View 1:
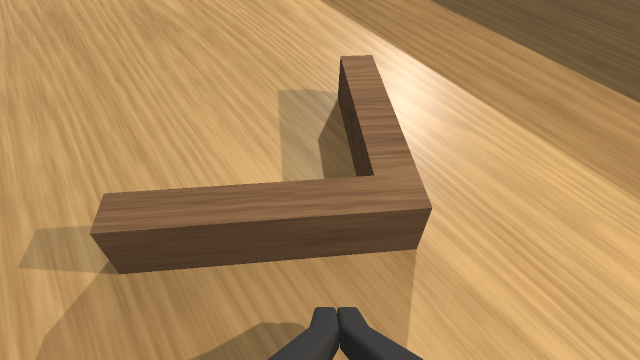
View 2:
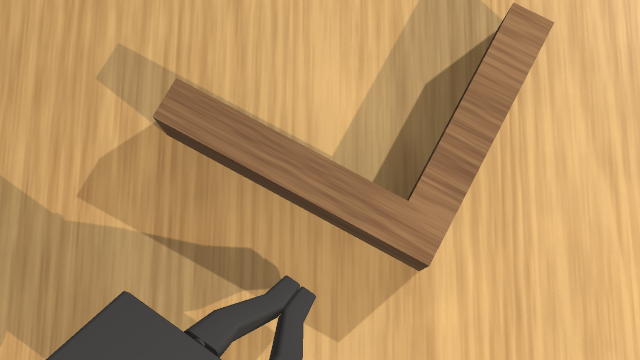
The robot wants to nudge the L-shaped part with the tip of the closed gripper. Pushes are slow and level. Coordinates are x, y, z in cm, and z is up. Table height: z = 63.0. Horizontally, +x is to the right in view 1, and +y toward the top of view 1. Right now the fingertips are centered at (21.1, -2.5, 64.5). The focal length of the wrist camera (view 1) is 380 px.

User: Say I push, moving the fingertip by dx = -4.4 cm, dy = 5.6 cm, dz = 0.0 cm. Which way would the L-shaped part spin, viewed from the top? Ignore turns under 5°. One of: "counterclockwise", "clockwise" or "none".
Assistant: clockwise

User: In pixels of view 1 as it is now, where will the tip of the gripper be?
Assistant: (245, 207)

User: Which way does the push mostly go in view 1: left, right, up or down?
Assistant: up

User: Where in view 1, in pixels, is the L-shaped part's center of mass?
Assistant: (319, 175)
